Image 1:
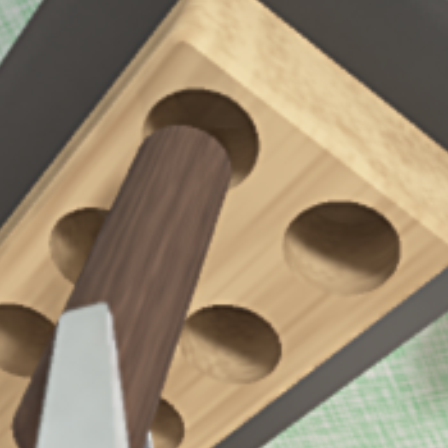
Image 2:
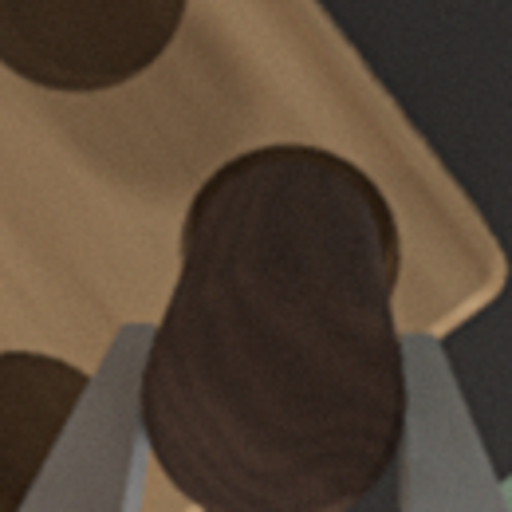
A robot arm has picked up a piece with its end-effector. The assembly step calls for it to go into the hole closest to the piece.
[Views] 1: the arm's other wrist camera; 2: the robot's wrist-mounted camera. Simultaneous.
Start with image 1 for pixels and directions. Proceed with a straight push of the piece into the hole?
Yes. It's lined up and straight, so push it straight in.
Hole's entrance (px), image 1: [199, 143]
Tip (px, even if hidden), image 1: [183, 166]
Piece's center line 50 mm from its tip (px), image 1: [120, 327]
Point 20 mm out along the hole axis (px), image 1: [179, 196]
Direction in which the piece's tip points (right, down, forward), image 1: [0.28, -0.63, 0.72]
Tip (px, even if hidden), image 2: [287, 251]
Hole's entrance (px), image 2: [289, 254]
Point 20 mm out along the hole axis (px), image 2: [286, 283]
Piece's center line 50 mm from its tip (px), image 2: [279, 336]
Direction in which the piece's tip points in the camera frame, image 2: [0.06, -0.15, 0.99]
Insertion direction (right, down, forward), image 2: [0.06, -0.15, 0.99]
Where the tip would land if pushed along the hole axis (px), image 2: [288, 240]
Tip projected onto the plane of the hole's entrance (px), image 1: [192, 144]

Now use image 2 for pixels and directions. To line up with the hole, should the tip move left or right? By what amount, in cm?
Right, 0.01 cm
